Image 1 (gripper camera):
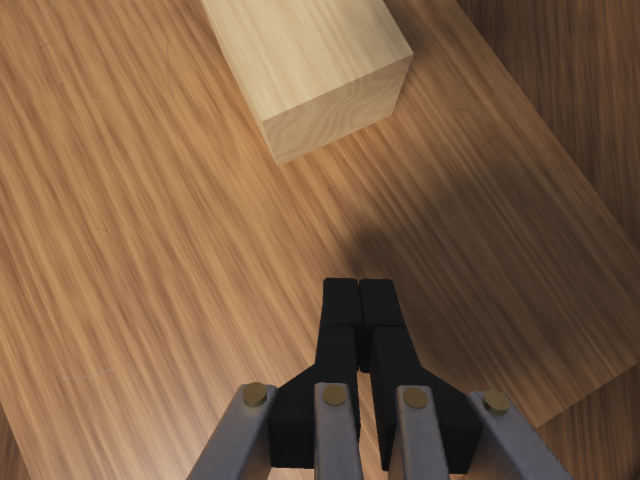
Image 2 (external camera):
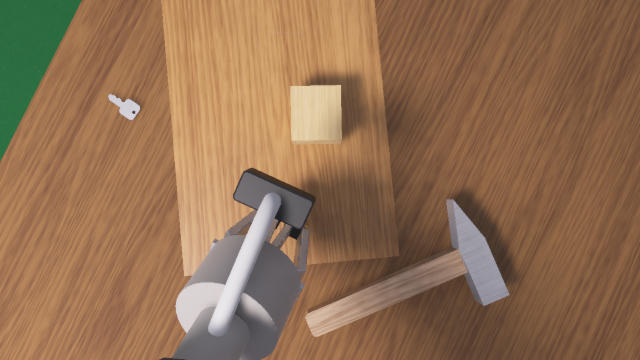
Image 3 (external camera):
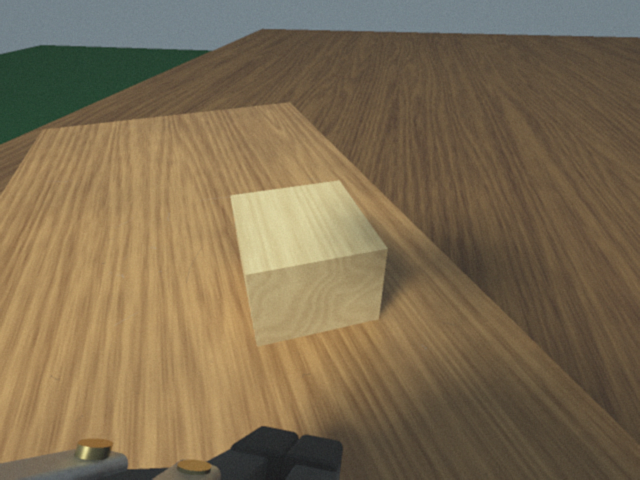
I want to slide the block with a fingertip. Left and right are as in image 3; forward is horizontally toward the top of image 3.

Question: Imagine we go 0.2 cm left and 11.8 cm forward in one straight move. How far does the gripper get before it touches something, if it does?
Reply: About 5.4 cm
